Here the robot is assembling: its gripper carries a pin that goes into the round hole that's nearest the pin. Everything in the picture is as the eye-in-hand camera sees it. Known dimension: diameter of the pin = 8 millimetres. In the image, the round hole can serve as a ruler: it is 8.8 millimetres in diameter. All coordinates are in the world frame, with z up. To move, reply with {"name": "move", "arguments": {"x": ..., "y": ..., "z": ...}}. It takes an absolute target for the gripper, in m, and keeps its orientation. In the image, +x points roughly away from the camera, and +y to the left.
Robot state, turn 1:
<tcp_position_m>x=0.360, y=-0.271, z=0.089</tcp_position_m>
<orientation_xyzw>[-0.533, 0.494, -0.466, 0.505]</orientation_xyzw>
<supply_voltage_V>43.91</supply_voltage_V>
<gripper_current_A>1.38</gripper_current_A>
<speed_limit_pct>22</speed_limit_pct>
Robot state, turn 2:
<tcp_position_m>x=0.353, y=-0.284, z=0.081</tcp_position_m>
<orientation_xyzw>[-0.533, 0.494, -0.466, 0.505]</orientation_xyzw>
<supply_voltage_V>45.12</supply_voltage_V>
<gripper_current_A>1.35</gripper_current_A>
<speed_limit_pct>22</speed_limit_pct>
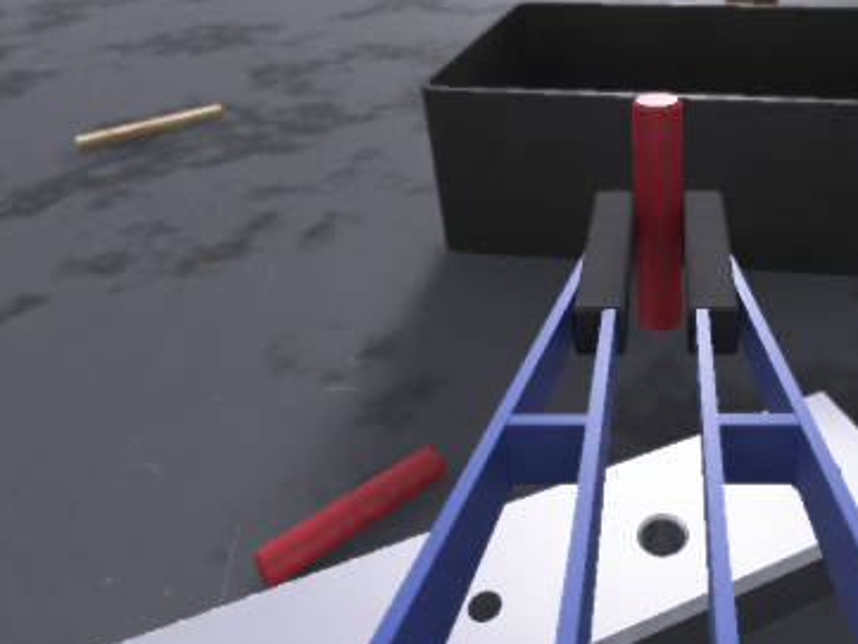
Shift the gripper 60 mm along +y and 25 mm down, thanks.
{"name": "move", "arguments": {"x": 0.353, "y": -0.224, "z": 0.056}}

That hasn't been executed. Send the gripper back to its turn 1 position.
{"name": "move", "arguments": {"x": 0.360, "y": -0.271, "z": 0.089}}

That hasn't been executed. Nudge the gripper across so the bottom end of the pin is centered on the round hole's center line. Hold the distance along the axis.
{"name": "move", "arguments": {"x": 0.346, "y": -0.284, "z": 0.081}}
